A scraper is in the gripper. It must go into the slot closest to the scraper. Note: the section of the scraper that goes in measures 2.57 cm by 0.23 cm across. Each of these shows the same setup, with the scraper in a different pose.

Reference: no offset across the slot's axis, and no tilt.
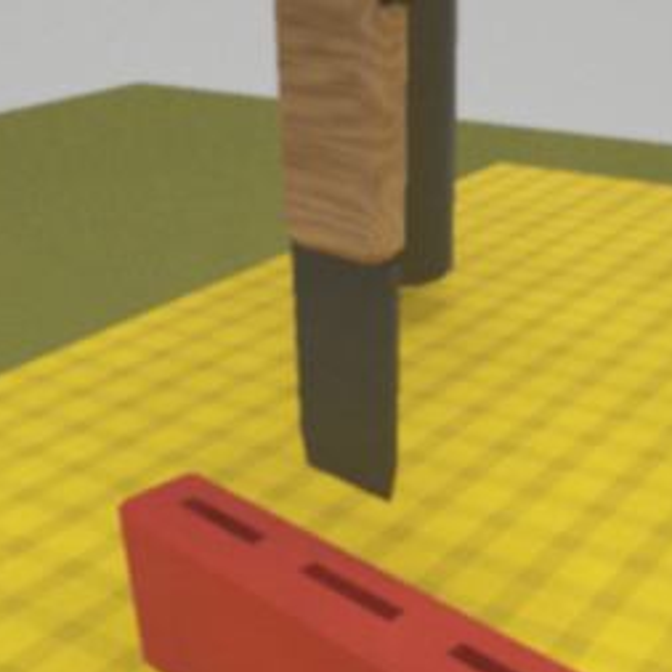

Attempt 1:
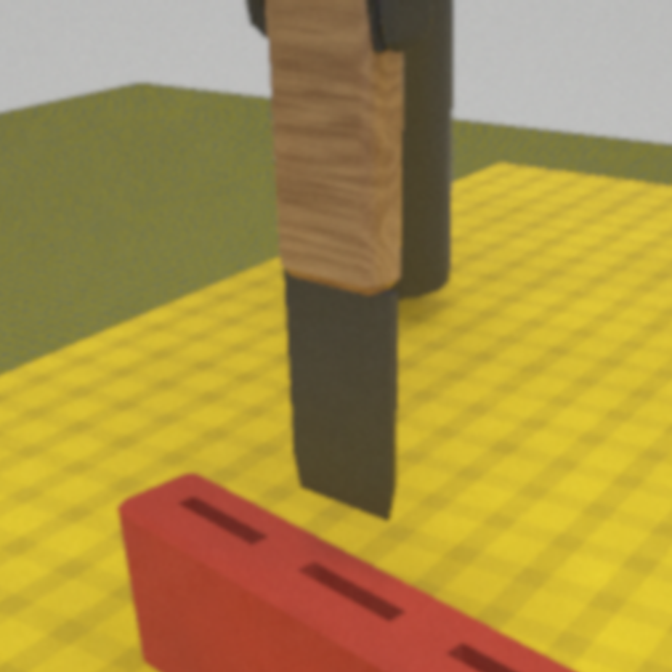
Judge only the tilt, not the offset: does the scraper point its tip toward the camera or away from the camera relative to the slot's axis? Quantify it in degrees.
0.0 deg
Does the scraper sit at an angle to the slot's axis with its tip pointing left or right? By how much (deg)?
0.0 deg
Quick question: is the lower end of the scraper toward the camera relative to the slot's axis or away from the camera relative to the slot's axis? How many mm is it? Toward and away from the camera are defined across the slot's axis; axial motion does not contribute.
away, 2.9 mm
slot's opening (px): (350, 590)

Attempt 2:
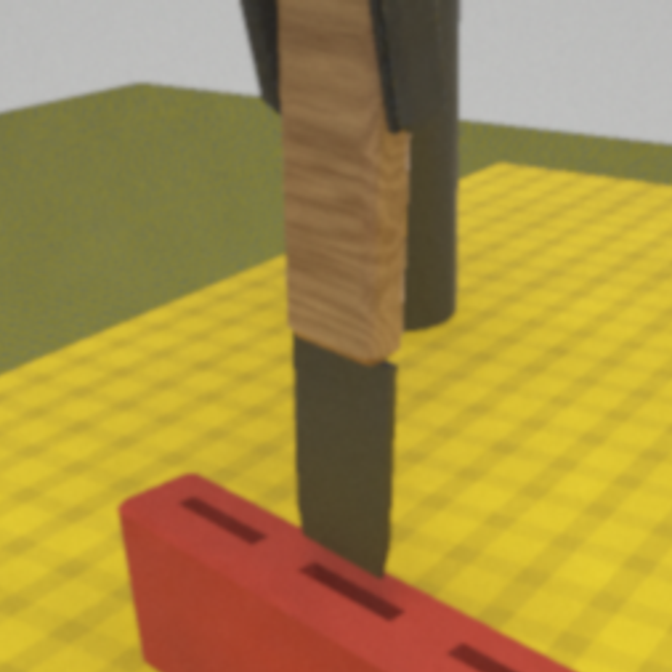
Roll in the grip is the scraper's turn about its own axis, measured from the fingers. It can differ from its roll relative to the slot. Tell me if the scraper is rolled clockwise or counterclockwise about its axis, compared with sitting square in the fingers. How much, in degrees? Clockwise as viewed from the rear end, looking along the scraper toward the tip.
0.0 deg
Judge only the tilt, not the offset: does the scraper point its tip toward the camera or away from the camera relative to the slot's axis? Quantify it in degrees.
away, 1.5 deg
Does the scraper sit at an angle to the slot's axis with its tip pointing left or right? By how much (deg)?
left, 1.5 deg
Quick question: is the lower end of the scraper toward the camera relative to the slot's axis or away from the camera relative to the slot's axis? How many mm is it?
toward, 1.7 mm
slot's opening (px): (350, 590)

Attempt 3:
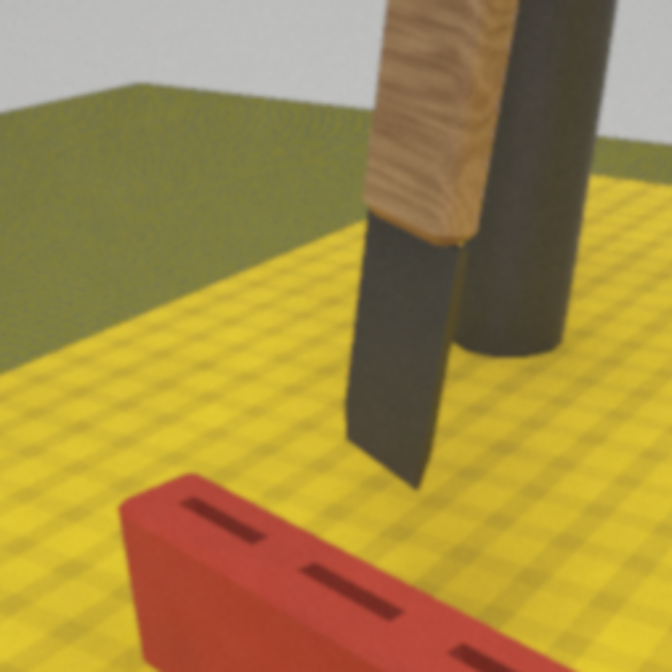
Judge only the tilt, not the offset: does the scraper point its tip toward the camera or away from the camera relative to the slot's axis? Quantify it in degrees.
away, 0.4 deg
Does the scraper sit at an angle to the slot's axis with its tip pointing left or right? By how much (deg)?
left, 7.6 deg
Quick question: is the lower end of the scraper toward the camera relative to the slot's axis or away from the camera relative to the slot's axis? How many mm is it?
away, 0.1 mm
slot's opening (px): (350, 590)

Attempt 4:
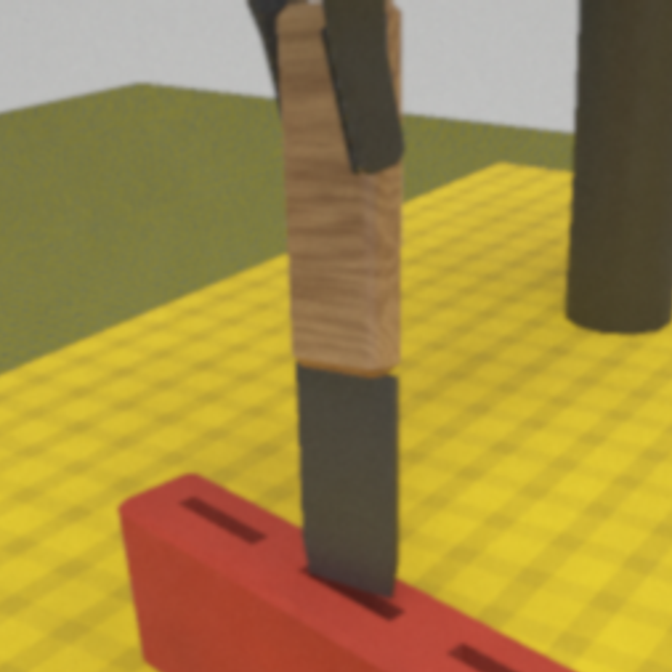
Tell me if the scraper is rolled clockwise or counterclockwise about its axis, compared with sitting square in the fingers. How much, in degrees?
counterclockwise, 23.9 deg
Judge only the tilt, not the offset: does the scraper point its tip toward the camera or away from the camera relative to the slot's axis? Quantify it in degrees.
toward, 10.2 deg
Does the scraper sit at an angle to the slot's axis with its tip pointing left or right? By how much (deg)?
0.0 deg
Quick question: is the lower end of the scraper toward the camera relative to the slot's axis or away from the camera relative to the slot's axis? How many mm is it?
0.0 mm
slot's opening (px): (350, 590)

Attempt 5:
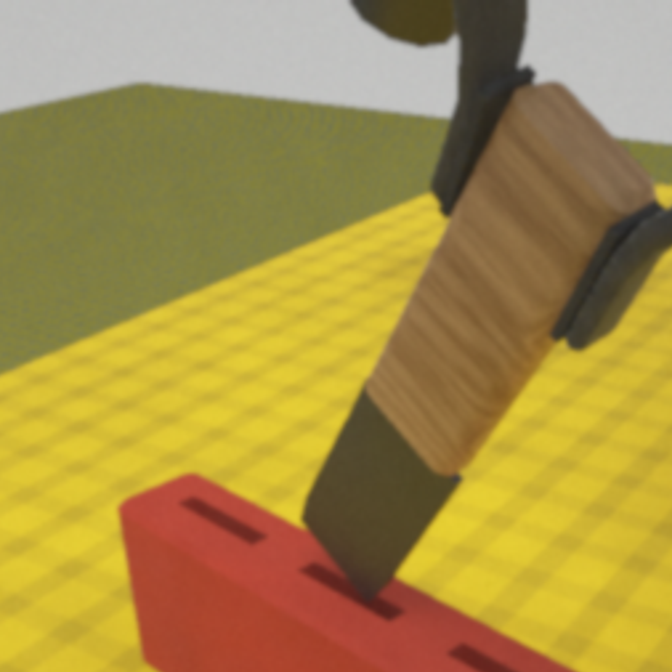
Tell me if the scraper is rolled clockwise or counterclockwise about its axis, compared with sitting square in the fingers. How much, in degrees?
0.0 deg
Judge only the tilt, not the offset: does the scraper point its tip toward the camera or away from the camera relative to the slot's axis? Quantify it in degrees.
away, 25.8 deg
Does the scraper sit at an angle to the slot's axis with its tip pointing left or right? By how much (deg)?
left, 19.2 deg
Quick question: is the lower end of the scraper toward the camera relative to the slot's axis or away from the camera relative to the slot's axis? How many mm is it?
away, 1.7 mm
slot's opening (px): (350, 590)

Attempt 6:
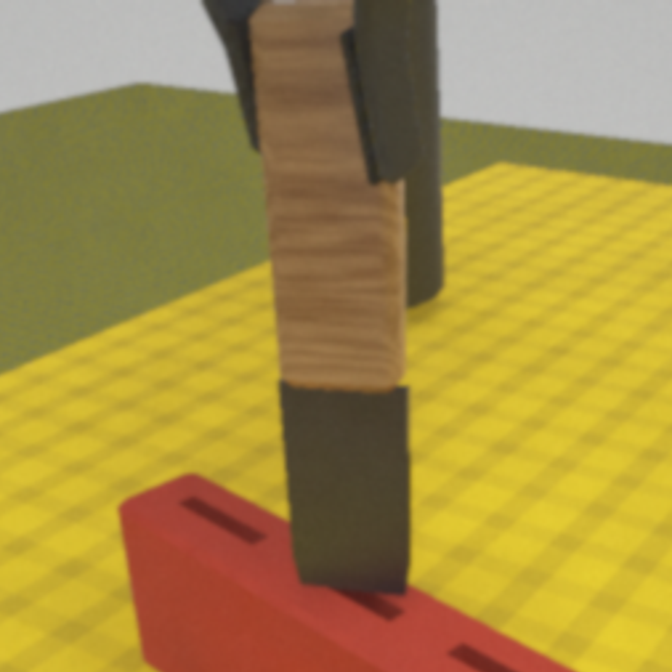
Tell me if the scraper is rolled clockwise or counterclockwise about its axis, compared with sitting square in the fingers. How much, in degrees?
counterclockwise, 28.7 deg
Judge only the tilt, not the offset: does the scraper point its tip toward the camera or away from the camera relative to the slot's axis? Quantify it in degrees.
toward, 1.3 deg
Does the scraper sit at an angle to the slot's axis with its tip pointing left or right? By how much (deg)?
right, 1.4 deg
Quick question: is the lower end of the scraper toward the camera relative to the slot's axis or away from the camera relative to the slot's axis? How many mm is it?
toward, 2.3 mm
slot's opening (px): (350, 590)

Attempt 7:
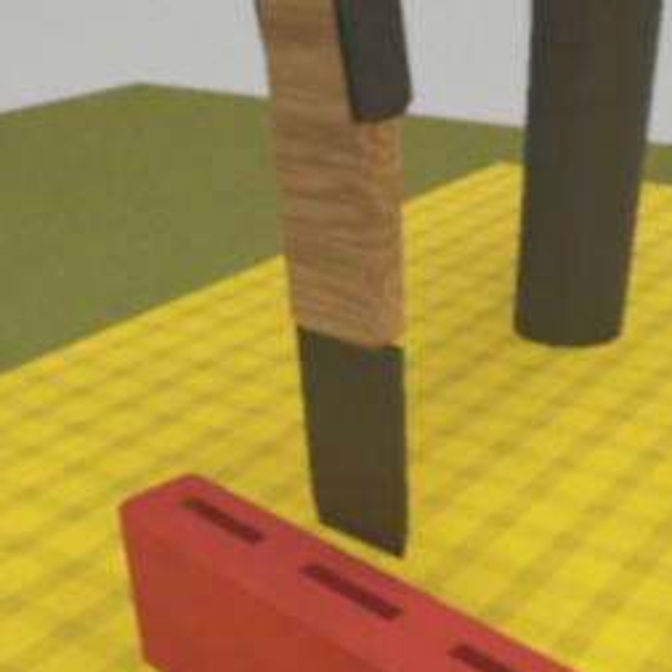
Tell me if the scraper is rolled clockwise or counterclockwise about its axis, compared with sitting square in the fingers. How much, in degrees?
counterclockwise, 19.0 deg
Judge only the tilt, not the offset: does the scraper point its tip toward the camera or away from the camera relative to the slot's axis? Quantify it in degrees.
away, 2.3 deg
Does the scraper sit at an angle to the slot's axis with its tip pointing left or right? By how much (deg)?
right, 2.5 deg
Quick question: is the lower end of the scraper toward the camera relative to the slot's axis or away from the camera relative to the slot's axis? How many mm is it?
away, 2.7 mm
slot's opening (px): (350, 590)
